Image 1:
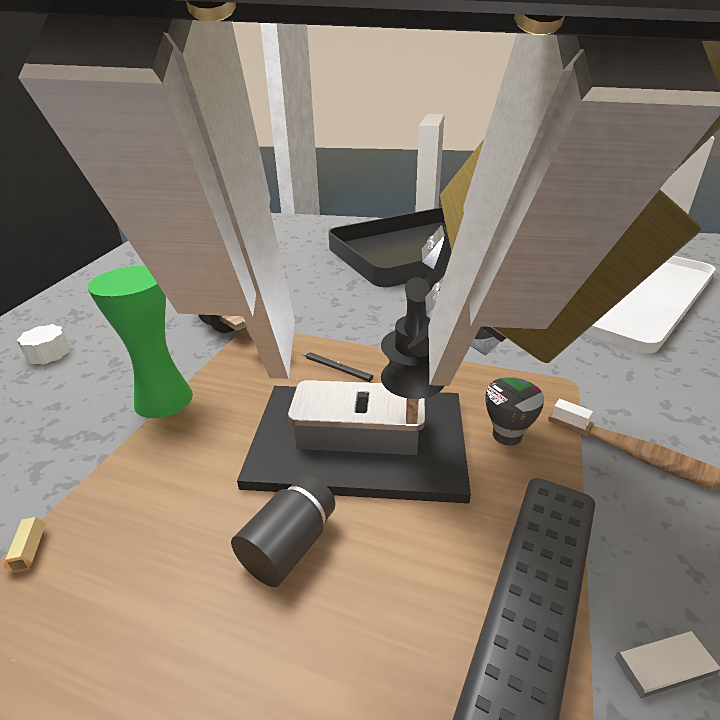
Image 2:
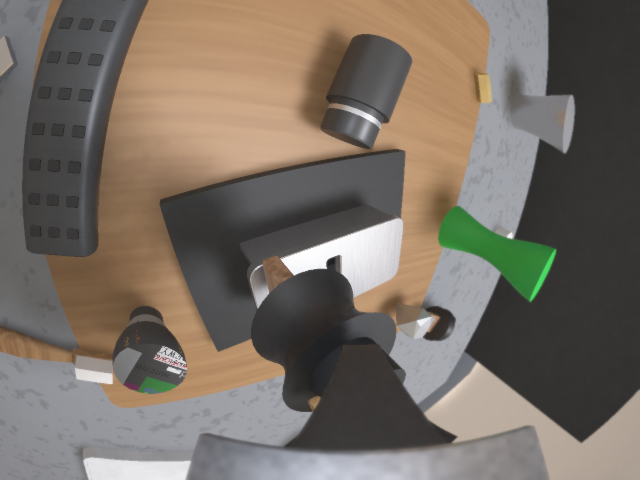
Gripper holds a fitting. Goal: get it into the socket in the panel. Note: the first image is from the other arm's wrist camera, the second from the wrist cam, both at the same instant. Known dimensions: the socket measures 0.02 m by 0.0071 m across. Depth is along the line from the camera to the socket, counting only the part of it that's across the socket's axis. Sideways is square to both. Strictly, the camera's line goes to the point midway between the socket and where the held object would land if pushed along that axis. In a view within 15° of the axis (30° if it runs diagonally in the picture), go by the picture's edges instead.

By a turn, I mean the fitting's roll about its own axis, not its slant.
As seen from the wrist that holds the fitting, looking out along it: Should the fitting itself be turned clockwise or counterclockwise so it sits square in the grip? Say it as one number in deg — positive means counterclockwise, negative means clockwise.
0

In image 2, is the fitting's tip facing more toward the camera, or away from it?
away
